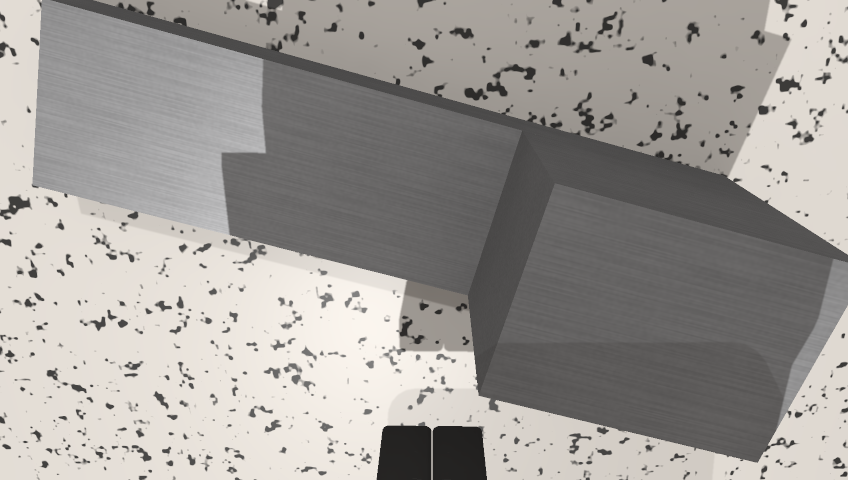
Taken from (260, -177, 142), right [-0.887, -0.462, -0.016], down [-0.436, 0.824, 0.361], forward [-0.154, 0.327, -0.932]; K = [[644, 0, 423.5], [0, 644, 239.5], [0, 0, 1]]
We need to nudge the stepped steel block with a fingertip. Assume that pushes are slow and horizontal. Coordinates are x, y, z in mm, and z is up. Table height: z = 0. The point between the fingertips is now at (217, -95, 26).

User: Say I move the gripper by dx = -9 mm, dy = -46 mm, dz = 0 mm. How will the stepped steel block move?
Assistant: It slides, and turns counterclockwise by about 15° (seen from above).

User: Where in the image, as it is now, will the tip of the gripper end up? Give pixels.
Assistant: (582, 293)

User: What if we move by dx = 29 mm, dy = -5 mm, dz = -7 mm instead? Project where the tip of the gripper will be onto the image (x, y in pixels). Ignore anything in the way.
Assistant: (326, 356)

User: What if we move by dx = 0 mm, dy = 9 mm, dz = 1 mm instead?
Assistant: (412, 475)
